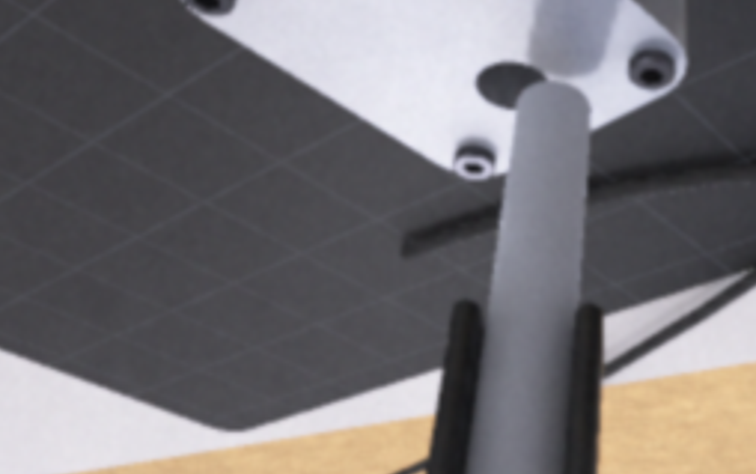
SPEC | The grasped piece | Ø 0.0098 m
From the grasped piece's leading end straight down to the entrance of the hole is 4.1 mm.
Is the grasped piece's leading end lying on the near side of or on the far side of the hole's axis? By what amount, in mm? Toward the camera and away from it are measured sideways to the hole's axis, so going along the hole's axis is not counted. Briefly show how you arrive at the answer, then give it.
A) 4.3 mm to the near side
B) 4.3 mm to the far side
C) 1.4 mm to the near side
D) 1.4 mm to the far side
Leading end at (554, 108), hole at (513, 86)
Gap along the axis ≈ 4.1 mm
Pushed straight in, it lands at (556, 84)
Its miss has a component of 6.9 px to the near side
Scale that way ≈ 4.81 px/mm
Offset = 6.9 / 4.81 = 1.4 mm
Final answer: C

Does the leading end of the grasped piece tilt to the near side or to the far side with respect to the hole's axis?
far side

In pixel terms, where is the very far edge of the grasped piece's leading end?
(551, 135)

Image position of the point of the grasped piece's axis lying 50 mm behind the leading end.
(517, 456)

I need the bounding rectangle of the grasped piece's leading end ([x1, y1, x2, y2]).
[517, 80, 591, 135]

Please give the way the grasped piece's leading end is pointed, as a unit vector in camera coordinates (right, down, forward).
[0.03, -0.76, 0.65]

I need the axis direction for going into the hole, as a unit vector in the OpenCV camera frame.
[0.03, -0.84, 0.55]

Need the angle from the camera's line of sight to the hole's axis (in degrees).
51°

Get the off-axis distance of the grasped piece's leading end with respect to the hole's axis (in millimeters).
5.9 mm

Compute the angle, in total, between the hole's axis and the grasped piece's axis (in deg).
8°
